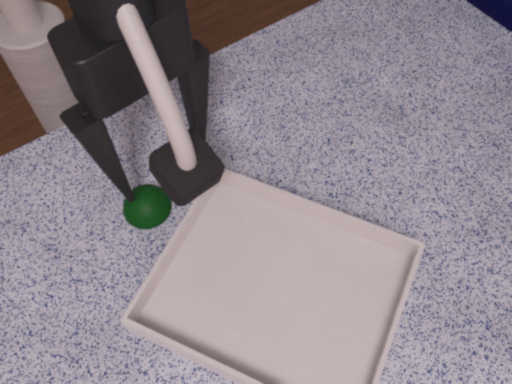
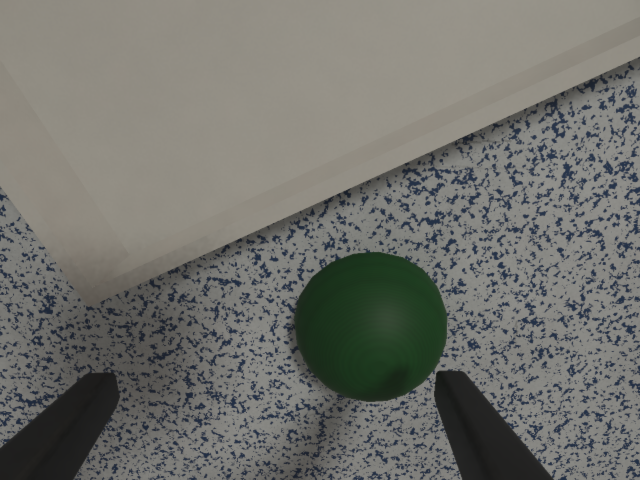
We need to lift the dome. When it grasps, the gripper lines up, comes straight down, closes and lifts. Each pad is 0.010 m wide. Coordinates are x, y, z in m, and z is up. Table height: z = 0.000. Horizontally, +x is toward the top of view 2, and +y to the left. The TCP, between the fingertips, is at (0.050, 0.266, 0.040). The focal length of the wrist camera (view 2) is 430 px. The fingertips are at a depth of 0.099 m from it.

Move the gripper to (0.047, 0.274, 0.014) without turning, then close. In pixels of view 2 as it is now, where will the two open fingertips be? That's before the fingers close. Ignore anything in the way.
(128, 336) and (381, 334)

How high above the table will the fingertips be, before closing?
0.014 m

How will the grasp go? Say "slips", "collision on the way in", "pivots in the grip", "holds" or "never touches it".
collision on the way in
